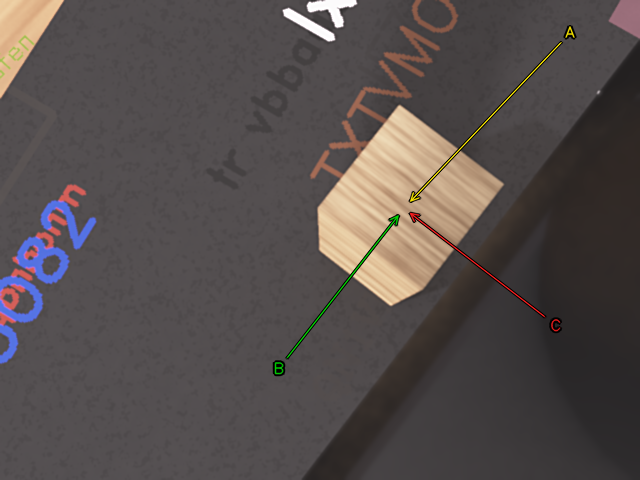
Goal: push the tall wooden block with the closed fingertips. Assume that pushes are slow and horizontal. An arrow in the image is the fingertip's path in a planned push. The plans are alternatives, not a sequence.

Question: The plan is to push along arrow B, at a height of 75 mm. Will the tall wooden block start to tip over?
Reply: Yes.

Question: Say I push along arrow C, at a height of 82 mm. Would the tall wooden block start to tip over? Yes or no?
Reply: Yes
